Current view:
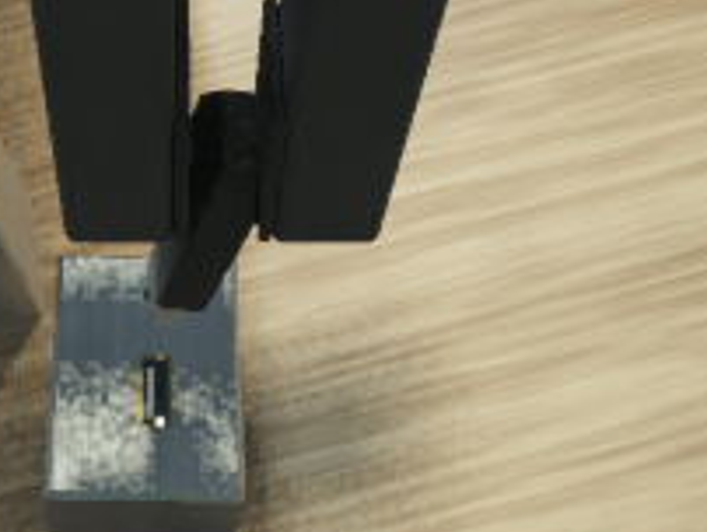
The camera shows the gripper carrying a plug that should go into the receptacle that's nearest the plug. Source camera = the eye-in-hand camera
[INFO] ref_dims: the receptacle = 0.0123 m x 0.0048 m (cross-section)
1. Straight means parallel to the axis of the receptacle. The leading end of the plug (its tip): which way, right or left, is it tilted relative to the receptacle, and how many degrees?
Left, 9.8°

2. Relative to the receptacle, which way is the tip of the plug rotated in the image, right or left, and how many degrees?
Left, 9.8 degrees

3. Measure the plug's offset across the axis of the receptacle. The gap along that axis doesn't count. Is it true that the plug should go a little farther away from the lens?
No

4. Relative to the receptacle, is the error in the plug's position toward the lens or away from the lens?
Away from the lens

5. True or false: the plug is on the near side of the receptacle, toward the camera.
False
